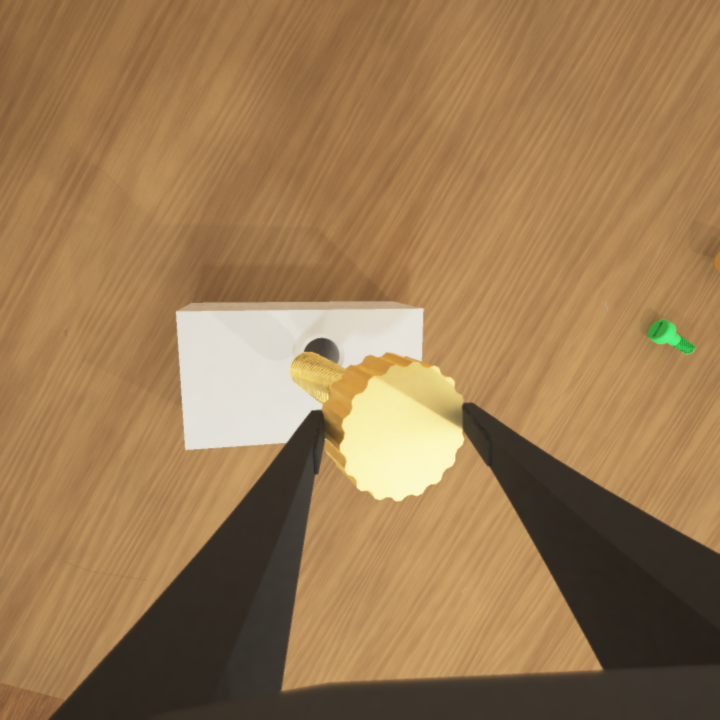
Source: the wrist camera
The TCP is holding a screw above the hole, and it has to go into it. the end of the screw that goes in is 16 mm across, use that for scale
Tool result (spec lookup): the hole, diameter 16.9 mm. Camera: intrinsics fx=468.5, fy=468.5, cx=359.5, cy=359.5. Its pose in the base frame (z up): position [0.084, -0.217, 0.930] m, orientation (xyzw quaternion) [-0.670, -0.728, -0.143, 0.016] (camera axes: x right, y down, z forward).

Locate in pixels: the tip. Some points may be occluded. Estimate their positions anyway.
x=306, y=369
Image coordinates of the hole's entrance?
x=322, y=356
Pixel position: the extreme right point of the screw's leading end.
x=322, y=367
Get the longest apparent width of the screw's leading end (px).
34
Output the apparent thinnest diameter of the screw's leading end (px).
31
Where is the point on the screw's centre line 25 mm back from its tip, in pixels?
x=327, y=382
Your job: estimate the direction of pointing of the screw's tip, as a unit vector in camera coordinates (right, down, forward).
[-0.42, -0.18, 0.89]
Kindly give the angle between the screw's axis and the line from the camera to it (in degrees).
22
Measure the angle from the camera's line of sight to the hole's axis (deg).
13
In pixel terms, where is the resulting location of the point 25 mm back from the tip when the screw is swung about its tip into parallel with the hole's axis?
x=314, y=383
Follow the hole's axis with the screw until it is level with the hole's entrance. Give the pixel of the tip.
x=303, y=363
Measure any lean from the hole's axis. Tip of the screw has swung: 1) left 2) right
1
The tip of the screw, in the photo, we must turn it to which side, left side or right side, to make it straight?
right
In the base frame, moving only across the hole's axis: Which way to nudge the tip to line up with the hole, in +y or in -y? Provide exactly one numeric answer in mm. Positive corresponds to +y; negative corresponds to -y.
8.0
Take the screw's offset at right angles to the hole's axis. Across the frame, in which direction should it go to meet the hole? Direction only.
right
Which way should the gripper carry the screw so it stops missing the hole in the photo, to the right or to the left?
It should carry it to the right.
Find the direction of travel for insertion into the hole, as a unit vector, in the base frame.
[0.00, 0.00, -1.00]
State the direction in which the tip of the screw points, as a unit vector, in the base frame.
[0.01, -0.21, -0.98]
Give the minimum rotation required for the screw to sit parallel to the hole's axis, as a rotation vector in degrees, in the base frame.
[12, 1, 0]
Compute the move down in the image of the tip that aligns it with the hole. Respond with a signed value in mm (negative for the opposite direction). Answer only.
-2.8
